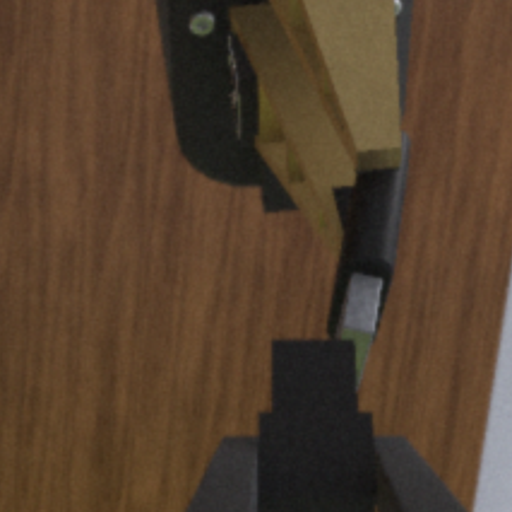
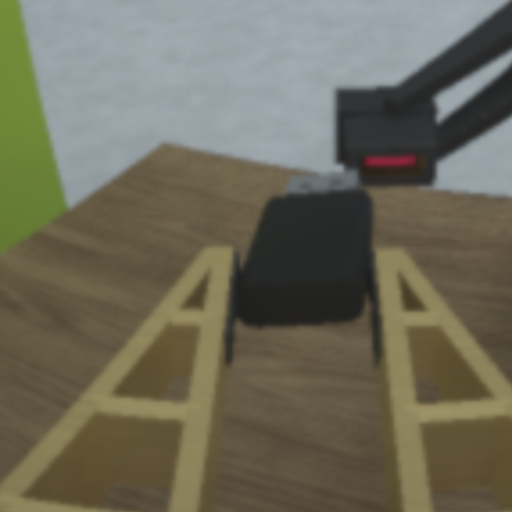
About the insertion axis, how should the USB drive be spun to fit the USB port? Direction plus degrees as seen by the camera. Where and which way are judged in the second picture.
CW 9°
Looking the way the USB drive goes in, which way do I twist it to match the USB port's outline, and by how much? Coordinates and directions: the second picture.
Clockwise, 9°
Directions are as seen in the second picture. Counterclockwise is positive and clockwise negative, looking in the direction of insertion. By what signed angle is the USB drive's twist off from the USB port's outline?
+9°
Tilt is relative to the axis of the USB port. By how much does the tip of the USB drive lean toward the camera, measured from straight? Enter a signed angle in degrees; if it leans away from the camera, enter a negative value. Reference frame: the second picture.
-9°
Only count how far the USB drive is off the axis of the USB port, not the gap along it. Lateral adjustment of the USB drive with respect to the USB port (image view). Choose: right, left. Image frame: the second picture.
Right
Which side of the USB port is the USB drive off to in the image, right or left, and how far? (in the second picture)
Left, 12.4 mm
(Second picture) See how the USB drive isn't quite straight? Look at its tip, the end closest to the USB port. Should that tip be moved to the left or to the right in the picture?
Left
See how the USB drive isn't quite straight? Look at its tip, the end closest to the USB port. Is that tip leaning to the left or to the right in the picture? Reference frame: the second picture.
Right
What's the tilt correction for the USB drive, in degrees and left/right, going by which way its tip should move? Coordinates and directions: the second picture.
4° left
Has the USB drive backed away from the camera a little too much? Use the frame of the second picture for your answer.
No
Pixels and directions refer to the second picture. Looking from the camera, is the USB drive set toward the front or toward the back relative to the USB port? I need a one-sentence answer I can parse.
It is set toward the front.
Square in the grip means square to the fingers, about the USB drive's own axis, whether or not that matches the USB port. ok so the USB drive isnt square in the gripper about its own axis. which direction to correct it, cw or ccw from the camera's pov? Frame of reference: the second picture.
cw
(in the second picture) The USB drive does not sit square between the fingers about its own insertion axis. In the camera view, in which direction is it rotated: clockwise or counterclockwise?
Counterclockwise
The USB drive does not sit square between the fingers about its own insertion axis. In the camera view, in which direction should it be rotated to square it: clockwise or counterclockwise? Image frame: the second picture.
Clockwise
